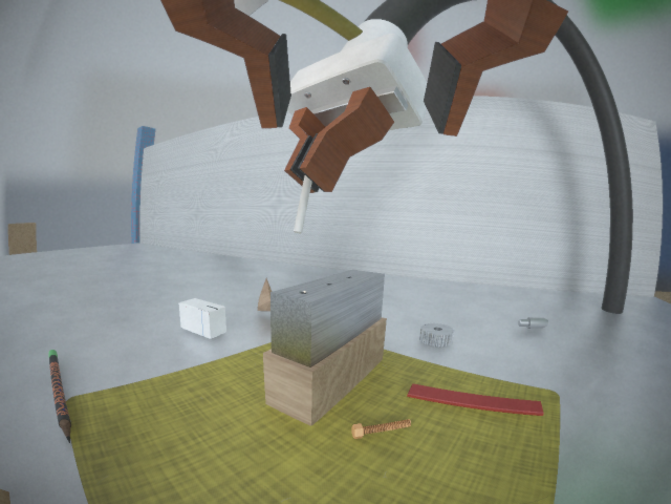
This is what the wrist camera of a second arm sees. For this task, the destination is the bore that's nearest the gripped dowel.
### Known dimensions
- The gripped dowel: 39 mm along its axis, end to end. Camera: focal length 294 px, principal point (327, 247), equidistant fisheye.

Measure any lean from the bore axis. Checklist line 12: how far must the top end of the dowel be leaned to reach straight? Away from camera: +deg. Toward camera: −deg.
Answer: -7°

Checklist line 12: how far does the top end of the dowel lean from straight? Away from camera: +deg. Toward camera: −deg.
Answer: 7°

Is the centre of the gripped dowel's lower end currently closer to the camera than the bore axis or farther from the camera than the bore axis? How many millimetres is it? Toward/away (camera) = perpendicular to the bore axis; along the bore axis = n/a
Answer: Unclear from this view: probably between 5.0 mm closer and 6.0 mm farther. A closer look or another angle would help.

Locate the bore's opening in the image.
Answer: (303, 292)

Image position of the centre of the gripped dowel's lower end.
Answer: (297, 232)

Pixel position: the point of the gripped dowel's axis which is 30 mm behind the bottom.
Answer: (307, 181)

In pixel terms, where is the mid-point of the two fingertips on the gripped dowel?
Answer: (308, 181)

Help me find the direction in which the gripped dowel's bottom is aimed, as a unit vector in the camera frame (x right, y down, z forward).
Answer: [-0.19, 0.98, -0.03]

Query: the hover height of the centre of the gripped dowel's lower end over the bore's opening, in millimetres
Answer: 34.0 mm

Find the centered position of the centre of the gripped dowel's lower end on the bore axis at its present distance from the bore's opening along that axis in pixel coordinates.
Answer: (304, 233)

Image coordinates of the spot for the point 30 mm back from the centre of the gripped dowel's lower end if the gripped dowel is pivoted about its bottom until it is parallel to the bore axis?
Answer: (299, 179)

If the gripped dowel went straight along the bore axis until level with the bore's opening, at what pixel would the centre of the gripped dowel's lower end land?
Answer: (296, 291)
